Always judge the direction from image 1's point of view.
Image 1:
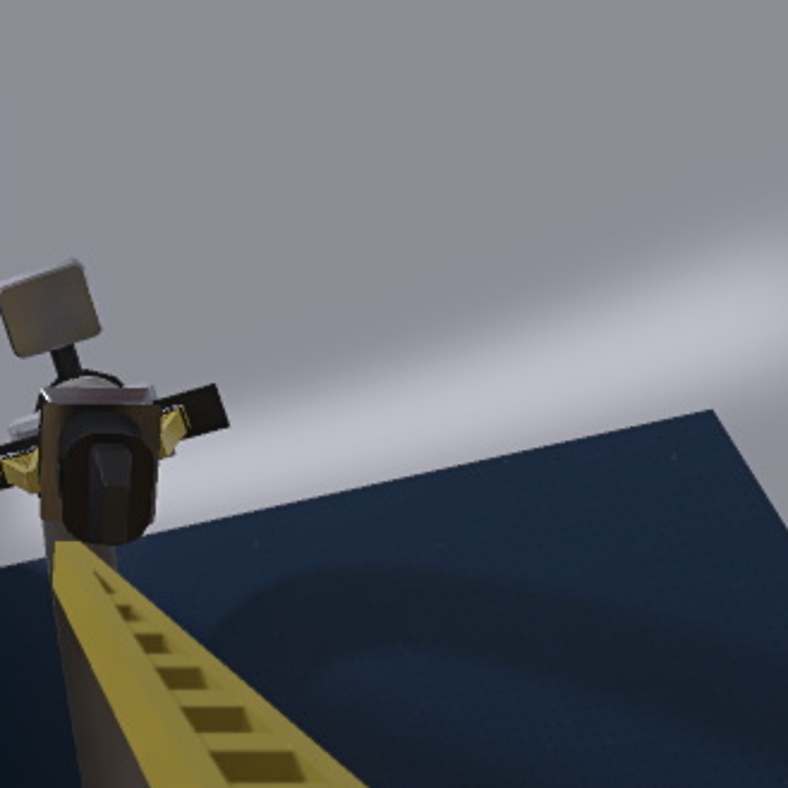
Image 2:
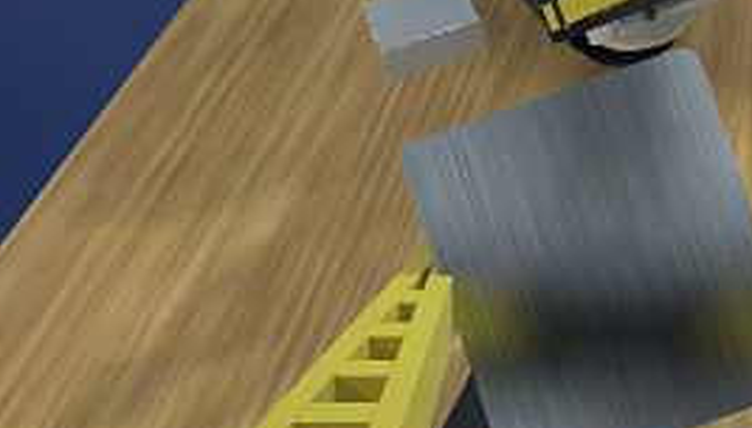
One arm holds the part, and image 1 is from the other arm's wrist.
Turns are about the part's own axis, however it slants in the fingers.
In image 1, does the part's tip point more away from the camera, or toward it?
Toward

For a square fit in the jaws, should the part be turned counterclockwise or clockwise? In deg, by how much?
Counterclockwise, 19°
